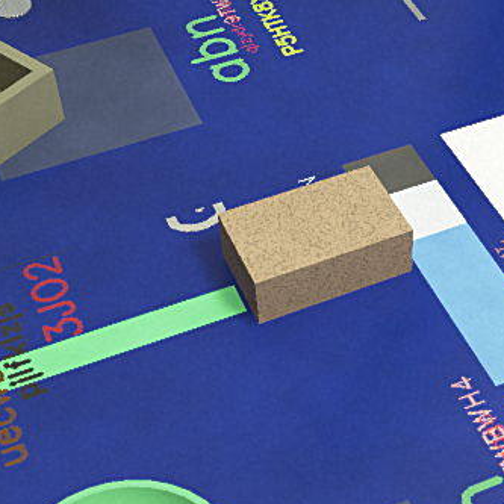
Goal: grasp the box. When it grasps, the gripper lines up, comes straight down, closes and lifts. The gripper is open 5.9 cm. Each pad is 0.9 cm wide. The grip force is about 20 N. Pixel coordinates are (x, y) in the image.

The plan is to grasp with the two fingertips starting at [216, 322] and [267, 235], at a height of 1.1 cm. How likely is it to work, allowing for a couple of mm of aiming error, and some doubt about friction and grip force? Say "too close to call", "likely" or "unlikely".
unlikely
